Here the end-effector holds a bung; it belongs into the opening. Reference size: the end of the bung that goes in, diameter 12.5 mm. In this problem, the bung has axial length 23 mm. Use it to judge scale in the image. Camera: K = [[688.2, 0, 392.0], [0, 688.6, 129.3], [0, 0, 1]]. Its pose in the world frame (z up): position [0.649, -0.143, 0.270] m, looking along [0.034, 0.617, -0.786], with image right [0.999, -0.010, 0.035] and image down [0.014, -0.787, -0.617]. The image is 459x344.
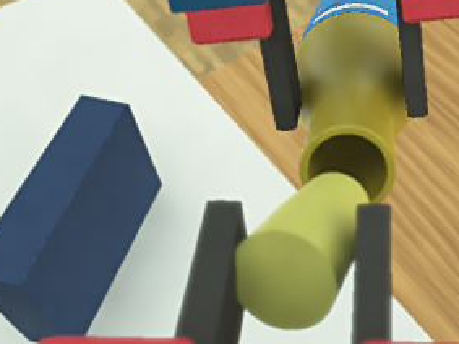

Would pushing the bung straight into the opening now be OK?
No. Swing the bung's back end 13° right, pivoting on its tip. Move the bung 1 mm right and 2 mm towards the camera. Then slide it straight in.
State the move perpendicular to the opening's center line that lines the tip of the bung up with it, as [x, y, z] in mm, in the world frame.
[1.3, 0.8, 1.2]
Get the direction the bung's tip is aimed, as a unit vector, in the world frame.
[0.23, 0.81, -0.54]
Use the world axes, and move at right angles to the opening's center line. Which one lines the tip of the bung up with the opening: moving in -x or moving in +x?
+x
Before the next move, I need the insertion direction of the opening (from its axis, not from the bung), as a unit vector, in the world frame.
[0.00, 0.84, -0.55]
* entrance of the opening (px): (347, 171)
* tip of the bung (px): (336, 204)
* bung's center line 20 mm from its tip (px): (289, 271)
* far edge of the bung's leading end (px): (333, 234)
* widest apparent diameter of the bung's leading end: 68 px
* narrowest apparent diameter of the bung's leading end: 59 px
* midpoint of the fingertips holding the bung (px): (302, 230)
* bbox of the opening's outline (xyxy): [307, 133, 387, 208]
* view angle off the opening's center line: 22°
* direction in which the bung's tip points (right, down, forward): [0.21, -0.30, 0.93]
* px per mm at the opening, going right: 6.2
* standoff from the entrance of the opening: 9 mm
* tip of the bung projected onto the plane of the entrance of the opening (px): (339, 179)
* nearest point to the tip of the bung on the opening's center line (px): (345, 195)
